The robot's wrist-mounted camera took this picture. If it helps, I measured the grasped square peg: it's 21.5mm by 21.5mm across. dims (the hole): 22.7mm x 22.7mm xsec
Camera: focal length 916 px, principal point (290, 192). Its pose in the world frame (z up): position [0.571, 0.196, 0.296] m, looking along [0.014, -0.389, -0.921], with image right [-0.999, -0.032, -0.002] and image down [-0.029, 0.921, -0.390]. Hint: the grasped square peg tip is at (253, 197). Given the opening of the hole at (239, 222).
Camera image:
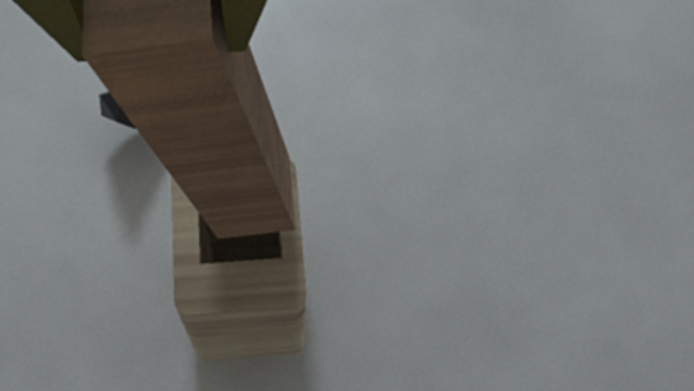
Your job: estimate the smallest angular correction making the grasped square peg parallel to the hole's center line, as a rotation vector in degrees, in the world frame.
[4, -7, 0]
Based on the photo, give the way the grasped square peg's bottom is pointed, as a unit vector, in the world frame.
[-0.12, -0.08, -0.99]
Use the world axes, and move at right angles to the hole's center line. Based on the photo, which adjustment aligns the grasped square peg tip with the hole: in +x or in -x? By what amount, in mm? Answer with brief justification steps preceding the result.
Move right ≈ -5.0 mm, along [-0.99, -0.16, 0.00]
Move away from the camera ≈ -4.6 mm, along [0.16, -0.99, 0.00]
x: -5.0 × -0.99 + -4.6 × 0.16 = 4.2 mm
Answer: 4.2 mm +x
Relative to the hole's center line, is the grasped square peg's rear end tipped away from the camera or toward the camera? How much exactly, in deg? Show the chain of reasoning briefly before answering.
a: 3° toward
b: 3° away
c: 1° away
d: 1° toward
Bottom at (253, 197)
50 mm back along its center line: (217, 127)
If it were straight, that would be at (245, 112)
The difference has a component of 11.0 px toward the camera
At about 3.93 px/mm, that's 11.0 / 3.93 = 2.8 mm
Its rear end leans asin(2.8 / 50) = 3° that way, so its bottom points away from the camera
Answer: a
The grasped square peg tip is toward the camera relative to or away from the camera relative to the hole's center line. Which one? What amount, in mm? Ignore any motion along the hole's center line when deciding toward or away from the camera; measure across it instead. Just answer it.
4.6 mm away
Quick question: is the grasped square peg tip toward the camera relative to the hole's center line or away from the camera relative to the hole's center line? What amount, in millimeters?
4.6 mm away
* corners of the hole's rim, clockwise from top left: (197, 188), (276, 183), (282, 258), (200, 264)
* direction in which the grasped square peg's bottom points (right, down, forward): [0.13, 0.32, 0.94]
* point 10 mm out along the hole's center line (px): (237, 209)
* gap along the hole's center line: 6.2 mm
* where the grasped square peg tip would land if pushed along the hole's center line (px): (254, 205)
